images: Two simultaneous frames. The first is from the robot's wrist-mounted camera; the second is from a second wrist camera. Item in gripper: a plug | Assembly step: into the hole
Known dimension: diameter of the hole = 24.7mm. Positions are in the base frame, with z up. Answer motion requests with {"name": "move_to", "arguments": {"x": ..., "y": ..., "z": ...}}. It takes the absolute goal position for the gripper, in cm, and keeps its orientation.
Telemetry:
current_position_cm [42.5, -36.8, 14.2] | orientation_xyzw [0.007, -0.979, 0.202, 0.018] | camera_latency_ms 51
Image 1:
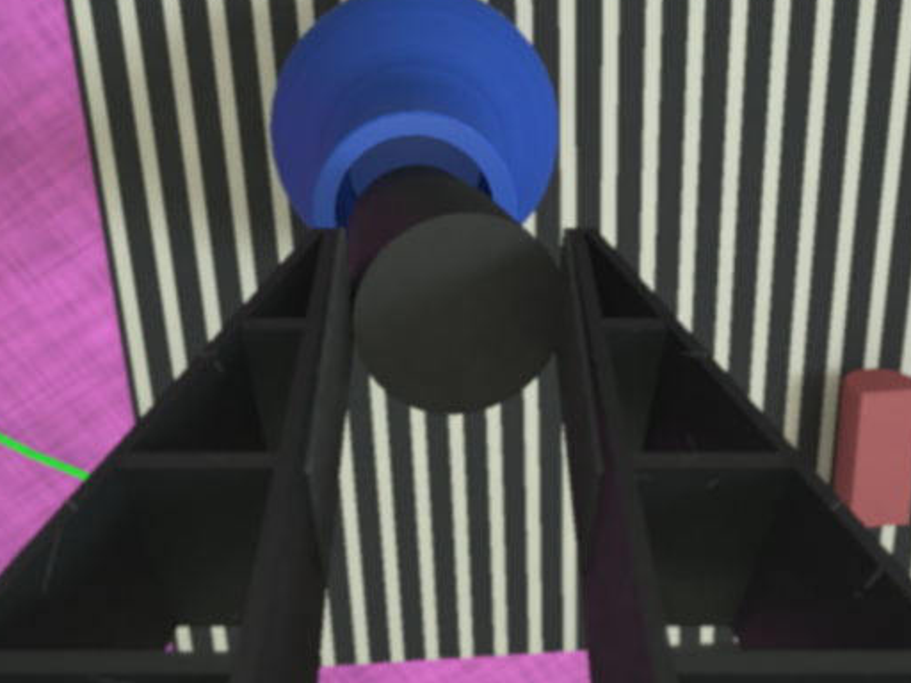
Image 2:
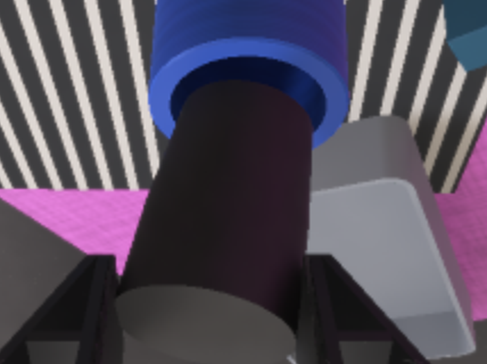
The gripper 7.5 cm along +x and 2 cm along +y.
{"name": "move_to", "arguments": {"x": 50.0, "y": -34.8, "z": 14.2}}

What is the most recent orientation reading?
[0.007, -0.979, 0.202, 0.018]
